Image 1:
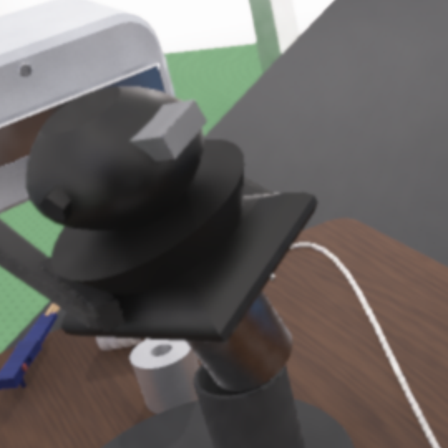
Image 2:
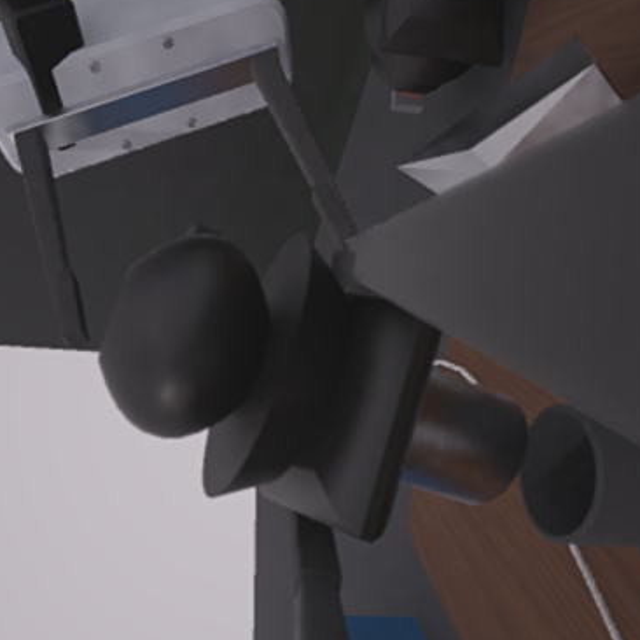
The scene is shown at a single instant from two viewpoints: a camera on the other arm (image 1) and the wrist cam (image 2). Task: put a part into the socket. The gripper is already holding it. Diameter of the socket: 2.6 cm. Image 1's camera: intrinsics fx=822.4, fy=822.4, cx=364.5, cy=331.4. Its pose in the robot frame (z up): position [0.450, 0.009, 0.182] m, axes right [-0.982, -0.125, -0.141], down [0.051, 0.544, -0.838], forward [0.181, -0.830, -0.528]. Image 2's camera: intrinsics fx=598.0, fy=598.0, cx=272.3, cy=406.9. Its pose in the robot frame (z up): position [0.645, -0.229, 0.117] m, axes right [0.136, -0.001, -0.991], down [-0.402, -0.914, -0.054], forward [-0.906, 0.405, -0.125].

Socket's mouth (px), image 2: (554, 473)
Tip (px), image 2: (488, 450)
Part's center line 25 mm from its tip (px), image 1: (212, 299)
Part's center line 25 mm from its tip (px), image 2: (392, 416)
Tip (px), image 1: (255, 359)
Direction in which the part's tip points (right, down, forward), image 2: [0.91, 0.31, 0.25]
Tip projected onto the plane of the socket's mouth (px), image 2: (525, 452)

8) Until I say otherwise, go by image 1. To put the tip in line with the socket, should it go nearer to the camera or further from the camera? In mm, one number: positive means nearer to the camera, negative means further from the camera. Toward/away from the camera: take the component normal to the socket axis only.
-11

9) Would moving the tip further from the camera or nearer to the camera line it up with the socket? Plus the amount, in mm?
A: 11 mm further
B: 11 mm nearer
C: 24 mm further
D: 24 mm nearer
A

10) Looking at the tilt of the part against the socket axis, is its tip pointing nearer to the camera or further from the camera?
Further

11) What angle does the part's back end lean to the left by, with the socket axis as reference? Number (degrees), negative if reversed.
17

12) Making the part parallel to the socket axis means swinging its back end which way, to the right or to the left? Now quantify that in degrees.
17° right
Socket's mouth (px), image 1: (239, 370)
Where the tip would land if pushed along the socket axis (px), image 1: (261, 383)
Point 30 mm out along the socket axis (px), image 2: (416, 467)
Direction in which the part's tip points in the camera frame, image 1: [0.39, 0.69, 0.62]
